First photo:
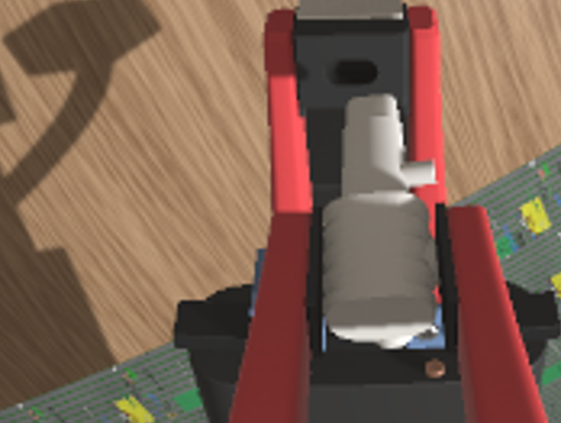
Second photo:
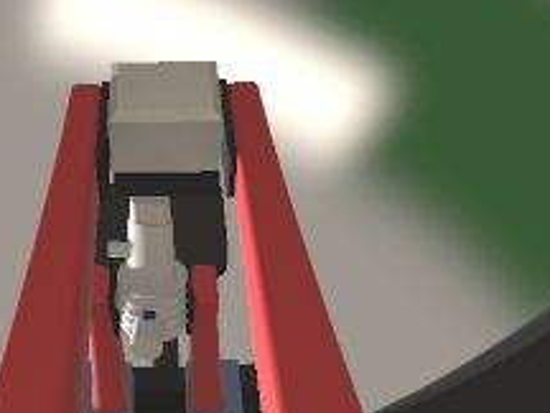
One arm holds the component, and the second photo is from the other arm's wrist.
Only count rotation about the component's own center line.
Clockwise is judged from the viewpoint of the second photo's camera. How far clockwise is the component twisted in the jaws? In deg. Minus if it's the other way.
7
